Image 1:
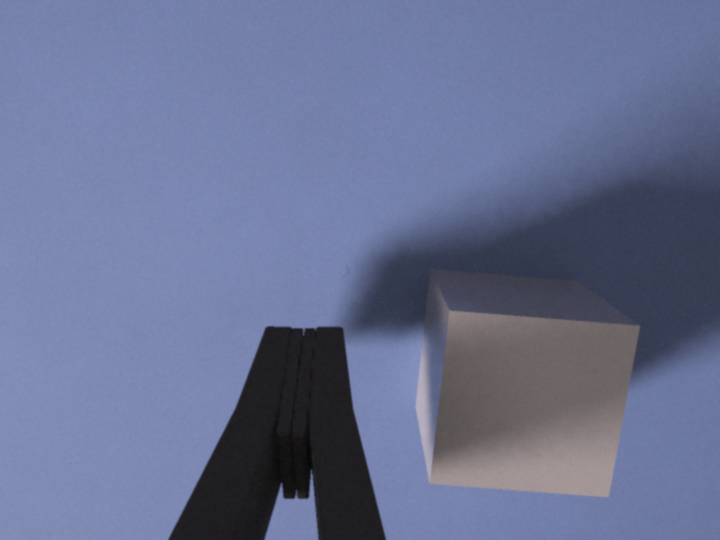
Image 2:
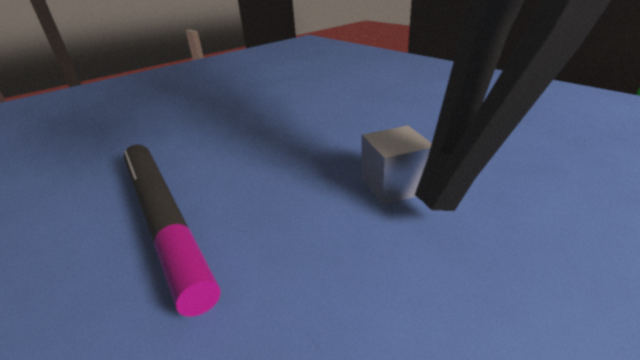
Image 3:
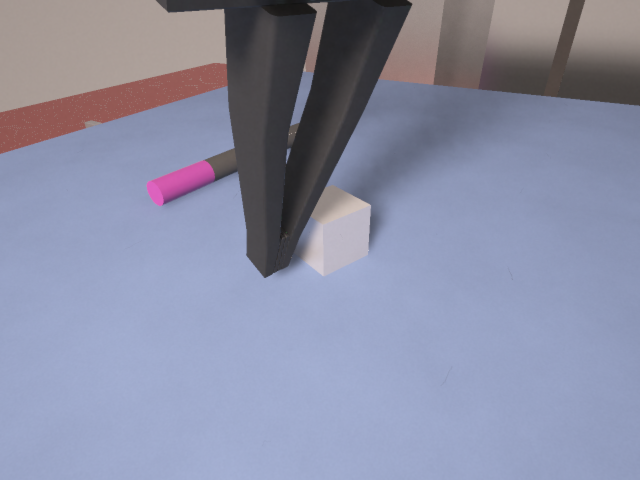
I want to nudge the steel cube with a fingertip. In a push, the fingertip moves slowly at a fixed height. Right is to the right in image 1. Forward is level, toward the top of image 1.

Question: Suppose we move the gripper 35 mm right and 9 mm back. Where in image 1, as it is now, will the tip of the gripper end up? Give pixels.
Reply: (503, 407)

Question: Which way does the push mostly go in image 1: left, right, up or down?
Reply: right

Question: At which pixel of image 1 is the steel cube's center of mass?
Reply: (511, 372)

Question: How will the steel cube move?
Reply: It slides, and turns counterclockwise by about 35° (seen from above).
